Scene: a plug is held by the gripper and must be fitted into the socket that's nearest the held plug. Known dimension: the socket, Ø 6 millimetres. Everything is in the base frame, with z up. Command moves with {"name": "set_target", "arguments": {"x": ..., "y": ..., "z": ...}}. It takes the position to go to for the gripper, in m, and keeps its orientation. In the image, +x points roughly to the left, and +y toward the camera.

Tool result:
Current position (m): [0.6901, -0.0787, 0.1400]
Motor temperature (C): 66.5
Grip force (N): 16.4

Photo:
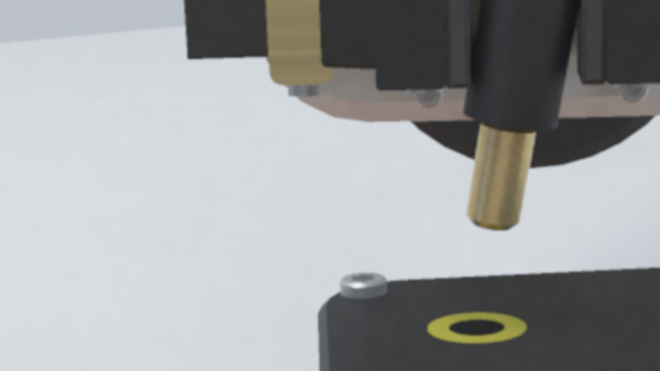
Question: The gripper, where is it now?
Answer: [0.6901, -0.0787, 0.1400]
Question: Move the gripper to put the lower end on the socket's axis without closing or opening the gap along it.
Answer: {"name": "set_target", "arguments": {"x": 0.6912, "y": -0.0818, "z": 0.1400}}
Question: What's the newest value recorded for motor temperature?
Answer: 66.5 C
